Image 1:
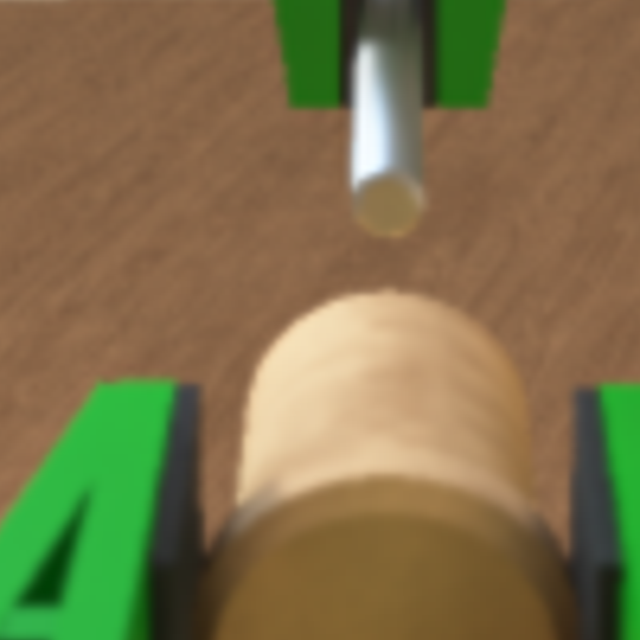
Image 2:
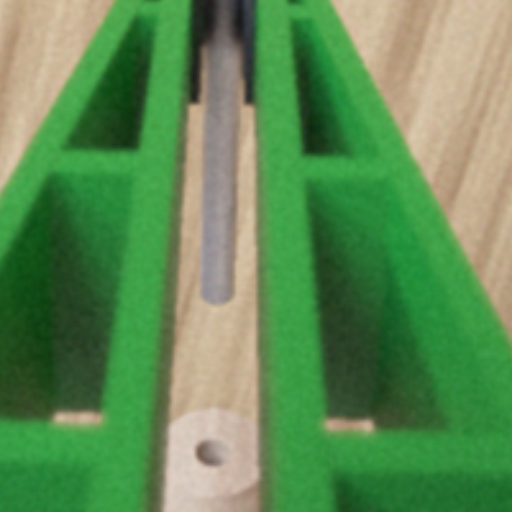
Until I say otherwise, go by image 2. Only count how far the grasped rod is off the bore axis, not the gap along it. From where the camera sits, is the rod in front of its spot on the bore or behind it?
in front
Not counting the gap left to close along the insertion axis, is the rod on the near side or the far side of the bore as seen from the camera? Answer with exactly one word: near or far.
near
